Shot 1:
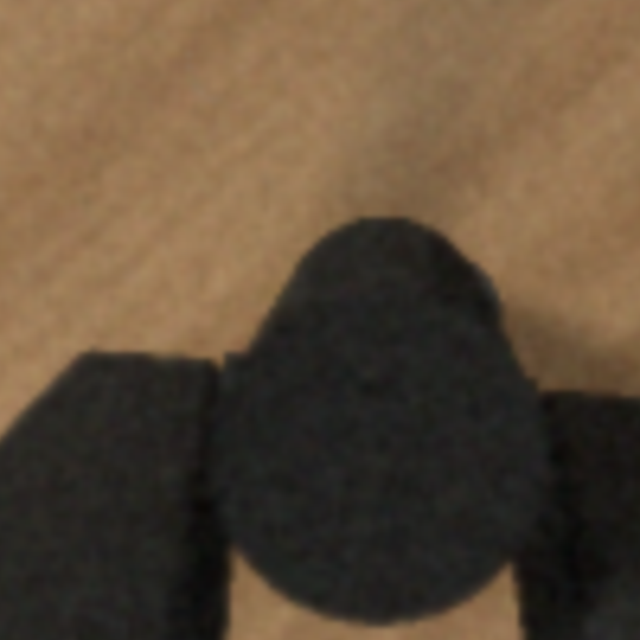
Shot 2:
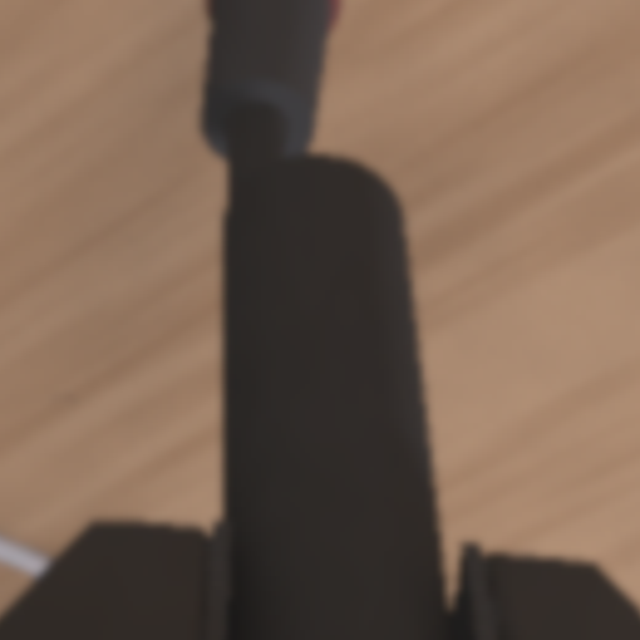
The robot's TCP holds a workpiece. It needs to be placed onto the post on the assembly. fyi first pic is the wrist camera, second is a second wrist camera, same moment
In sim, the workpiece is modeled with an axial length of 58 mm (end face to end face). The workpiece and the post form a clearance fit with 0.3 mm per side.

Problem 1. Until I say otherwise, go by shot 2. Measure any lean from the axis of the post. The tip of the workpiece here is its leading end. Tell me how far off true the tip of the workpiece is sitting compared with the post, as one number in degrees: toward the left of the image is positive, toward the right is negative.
5°

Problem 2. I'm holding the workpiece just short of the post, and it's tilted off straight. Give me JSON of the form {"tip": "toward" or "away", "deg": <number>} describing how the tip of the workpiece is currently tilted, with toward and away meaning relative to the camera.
{"tip": "away", "deg": 5}

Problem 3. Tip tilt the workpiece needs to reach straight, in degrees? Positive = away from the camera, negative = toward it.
-5°

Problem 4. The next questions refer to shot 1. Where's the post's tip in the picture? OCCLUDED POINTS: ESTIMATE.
(457, 317)

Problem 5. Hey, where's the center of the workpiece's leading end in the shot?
(384, 318)

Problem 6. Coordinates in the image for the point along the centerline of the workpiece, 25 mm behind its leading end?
(382, 362)

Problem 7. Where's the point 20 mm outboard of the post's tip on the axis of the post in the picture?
(501, 322)

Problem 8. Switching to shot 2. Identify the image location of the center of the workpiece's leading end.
(313, 226)

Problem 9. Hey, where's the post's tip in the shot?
(246, 215)

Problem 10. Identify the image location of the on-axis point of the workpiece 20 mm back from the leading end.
(325, 427)

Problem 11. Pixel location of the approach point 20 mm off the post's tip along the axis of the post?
(221, 431)

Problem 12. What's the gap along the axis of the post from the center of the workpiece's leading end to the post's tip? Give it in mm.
0.9 mm

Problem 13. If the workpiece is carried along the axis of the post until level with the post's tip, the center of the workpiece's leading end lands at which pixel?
(313, 217)

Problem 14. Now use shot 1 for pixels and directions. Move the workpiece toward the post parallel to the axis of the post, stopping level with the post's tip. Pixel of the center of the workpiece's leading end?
(383, 317)
